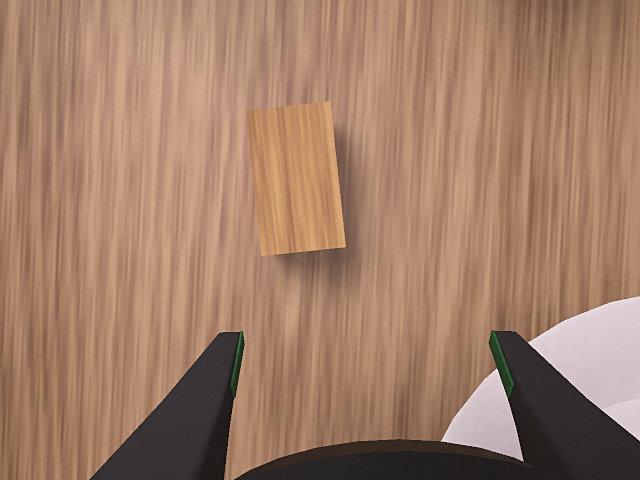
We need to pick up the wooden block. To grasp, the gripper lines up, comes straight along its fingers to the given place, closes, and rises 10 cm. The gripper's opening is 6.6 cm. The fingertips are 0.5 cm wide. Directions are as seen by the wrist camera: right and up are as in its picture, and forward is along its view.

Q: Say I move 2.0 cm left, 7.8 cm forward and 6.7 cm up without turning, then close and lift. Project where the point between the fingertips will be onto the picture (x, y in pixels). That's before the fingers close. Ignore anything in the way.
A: (301, 143)

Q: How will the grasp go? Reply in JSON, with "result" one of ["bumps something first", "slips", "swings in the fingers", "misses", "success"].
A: {"result": "success"}
